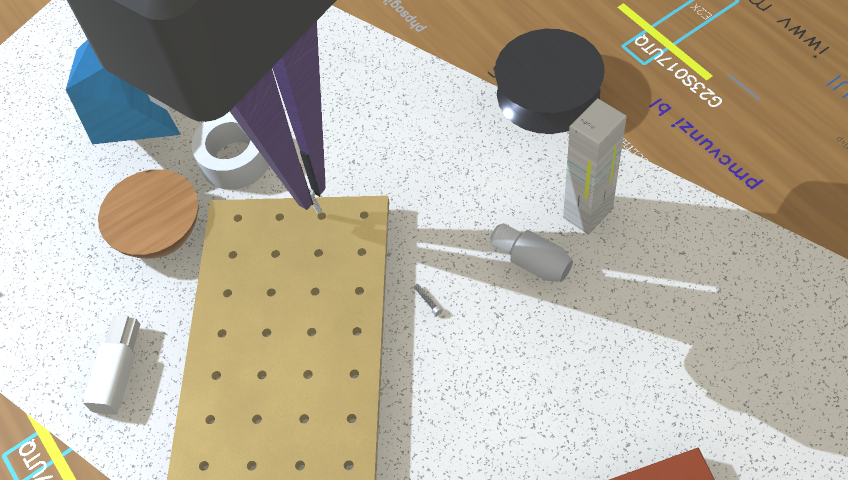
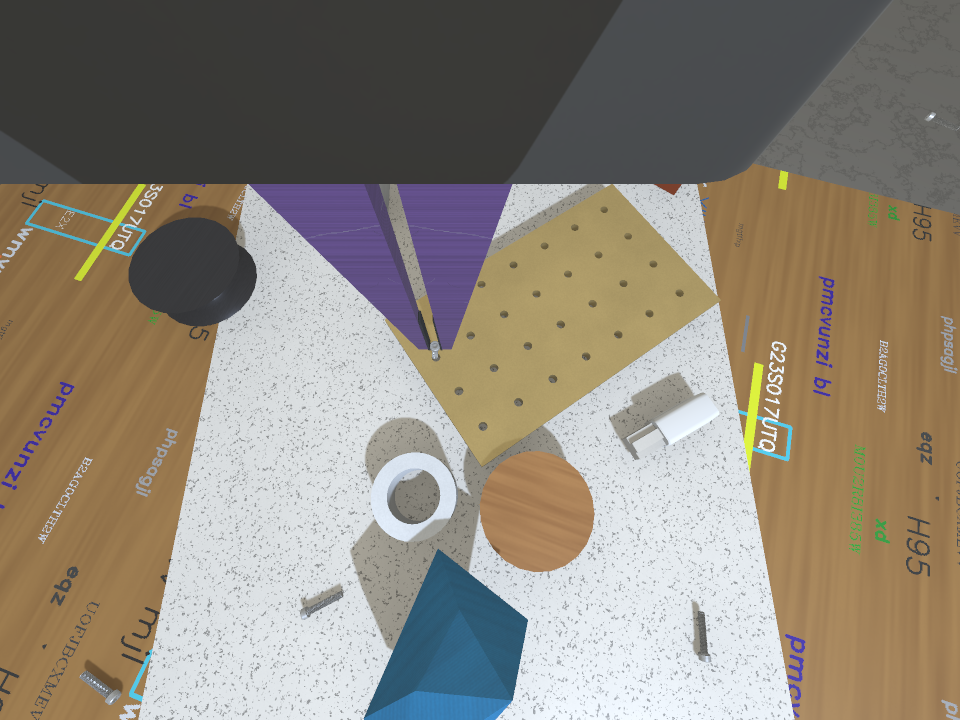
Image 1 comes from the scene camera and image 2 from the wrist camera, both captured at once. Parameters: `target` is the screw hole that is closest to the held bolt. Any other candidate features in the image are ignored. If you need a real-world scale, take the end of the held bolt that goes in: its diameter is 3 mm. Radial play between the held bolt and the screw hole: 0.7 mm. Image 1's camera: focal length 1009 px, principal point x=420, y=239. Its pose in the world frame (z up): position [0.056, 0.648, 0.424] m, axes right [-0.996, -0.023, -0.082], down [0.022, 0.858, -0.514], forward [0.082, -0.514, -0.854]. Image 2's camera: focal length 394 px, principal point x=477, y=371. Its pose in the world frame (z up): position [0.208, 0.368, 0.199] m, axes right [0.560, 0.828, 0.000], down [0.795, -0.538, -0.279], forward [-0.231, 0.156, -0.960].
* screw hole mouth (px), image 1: x=321, y=216
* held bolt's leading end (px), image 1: x=319, y=211
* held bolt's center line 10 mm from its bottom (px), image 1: x=313, y=201
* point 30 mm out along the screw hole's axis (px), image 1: x=311, y=181
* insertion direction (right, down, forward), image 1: [0.08, 0.51, 0.85]
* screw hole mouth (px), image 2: x=436, y=357
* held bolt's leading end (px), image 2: x=434, y=356
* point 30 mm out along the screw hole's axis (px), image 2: x=428, y=335
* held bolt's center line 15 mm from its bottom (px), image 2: x=435, y=347
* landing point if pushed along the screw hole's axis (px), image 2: x=435, y=358
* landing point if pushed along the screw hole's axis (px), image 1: x=320, y=215
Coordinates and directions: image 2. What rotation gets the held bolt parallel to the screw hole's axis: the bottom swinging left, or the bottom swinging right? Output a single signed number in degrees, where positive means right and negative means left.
5
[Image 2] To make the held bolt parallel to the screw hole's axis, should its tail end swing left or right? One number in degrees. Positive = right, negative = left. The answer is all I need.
-5
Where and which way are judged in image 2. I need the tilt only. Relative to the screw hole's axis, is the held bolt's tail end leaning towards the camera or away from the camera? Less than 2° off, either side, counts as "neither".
towards
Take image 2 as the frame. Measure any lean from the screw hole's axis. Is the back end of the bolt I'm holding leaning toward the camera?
Yes.
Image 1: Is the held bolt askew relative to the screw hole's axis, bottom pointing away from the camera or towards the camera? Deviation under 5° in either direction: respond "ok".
ok
